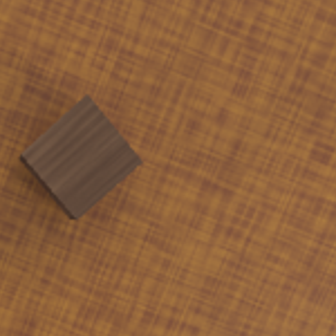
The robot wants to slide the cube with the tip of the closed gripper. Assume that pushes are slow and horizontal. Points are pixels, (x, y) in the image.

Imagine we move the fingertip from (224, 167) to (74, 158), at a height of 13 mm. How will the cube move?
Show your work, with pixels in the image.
In the image, it goes mostly left.
The center of mass is at (77, 160).
The push's line passes through the center of mass.
Pushing left, through the center of mass, slides it with almost no turn.
Answer: It slides along with almost no turn.
